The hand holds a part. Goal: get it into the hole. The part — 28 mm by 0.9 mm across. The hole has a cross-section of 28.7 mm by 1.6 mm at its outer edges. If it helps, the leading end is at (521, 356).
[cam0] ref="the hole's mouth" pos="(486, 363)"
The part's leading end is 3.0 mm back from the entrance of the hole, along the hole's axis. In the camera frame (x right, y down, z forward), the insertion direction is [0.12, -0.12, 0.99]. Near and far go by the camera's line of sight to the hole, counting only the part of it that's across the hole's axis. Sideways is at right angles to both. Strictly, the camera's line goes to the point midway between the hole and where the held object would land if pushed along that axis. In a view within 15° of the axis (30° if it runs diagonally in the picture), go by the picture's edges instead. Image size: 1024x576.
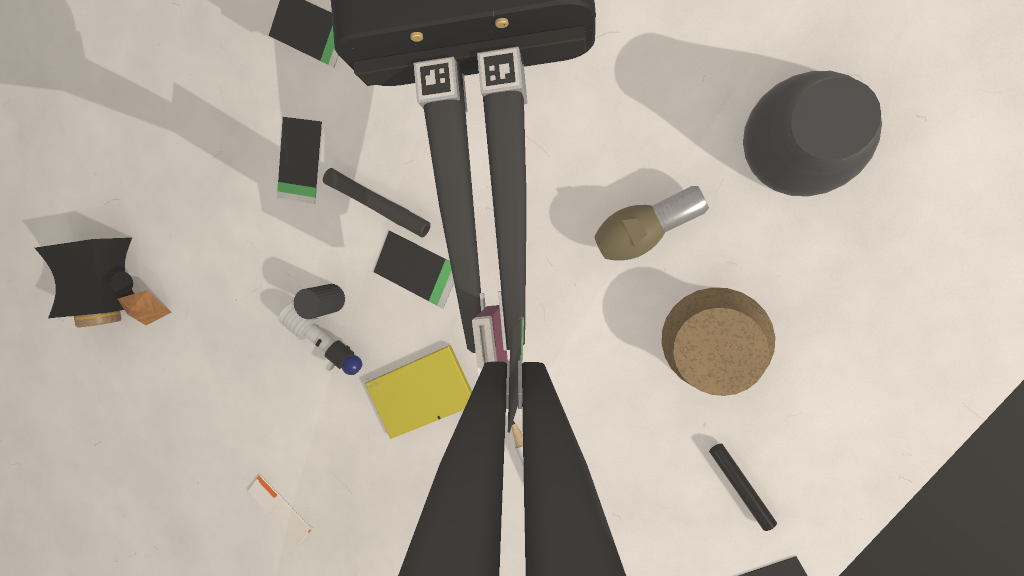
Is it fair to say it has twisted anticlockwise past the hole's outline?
No

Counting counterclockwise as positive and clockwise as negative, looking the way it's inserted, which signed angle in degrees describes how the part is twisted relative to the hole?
-7.4°

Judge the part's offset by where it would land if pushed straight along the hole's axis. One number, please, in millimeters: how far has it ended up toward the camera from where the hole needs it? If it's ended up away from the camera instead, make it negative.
+9.8 mm

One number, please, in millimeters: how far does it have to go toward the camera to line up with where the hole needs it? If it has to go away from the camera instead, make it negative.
-9.8 mm

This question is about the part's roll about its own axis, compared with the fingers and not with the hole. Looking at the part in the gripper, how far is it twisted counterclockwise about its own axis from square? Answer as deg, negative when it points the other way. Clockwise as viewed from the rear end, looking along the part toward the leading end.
-1.1

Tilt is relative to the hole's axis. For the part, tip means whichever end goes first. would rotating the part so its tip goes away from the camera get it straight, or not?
no
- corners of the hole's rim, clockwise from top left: (479, 325), (483, 325), (492, 401), (488, 401)
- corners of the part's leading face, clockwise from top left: (521, 318), (523, 318), (521, 394), (519, 394)
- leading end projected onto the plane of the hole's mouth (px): (522, 354)
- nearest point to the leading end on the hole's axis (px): (484, 365)
